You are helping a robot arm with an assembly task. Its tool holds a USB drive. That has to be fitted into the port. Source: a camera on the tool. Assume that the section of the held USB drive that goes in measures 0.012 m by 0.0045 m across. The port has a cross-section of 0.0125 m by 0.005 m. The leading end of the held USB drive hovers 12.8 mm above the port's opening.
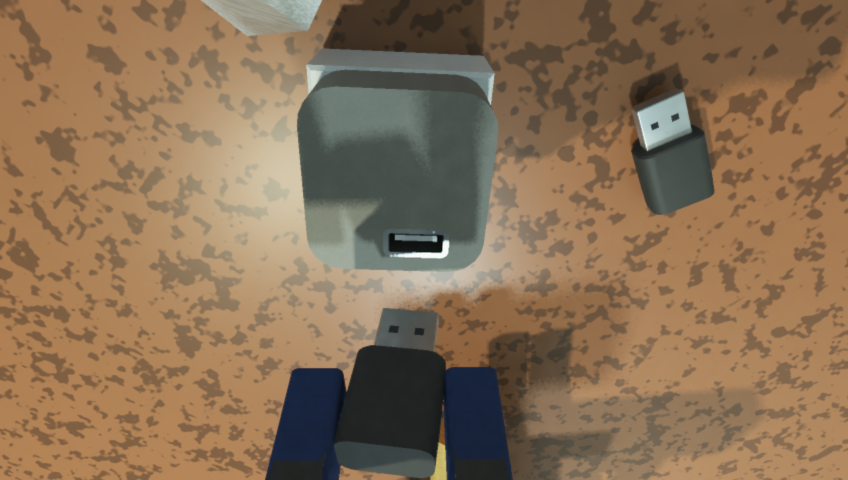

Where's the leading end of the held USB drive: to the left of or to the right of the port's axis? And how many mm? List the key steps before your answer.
Tip at [410, 316], port at [415, 243]
Gap along the axis ≈ 12.8 mm
Pushed straight in, it lands at [411, 281]
Its miss has a component of 4.4 px to the left
Scale that way ≈ 4.3 px/mm
Offset = 4.4 / 4.3 = 1.0 mm
So: 1.0 mm left

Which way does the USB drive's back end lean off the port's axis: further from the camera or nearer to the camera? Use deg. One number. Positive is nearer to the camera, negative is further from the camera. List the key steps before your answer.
Tip at [410, 316]
30 mm back along its center line: [385, 451]
If it were straight, that would be at [409, 436]
The difference has a component of 19.5 px further from the camera
At about 3.85 px/mm, that's 19.5 / 3.85 = 5.1 mm
Its back end leans asin(5.1 / 30) = 10° that way, so its tip points nearer to the camera
So: -10

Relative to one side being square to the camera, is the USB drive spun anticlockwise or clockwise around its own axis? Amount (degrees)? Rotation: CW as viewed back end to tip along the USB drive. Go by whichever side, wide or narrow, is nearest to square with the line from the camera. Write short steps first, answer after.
Across its tip, its midline runs from [383, 313] to [438, 318]
Square to the camera, that would run from [383, 311] to [438, 321]
So it's rolled about 8° anticlockwise
So: 8 degrees anticlockwise

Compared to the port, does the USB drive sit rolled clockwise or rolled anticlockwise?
Anticlockwise

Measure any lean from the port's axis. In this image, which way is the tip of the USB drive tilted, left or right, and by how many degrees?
Right, 8 degrees

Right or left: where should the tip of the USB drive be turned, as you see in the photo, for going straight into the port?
left

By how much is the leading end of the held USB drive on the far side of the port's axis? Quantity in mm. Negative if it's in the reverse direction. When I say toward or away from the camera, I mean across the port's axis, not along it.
+10.6

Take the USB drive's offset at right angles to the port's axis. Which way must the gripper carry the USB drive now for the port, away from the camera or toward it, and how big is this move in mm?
Toward the camera, 10.6 mm.

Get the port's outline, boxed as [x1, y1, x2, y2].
[388, 232, 444, 253]

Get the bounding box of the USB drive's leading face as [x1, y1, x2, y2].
[382, 306, 438, 325]

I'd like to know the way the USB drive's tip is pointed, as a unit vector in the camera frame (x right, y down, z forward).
[0.12, -0.65, 0.75]
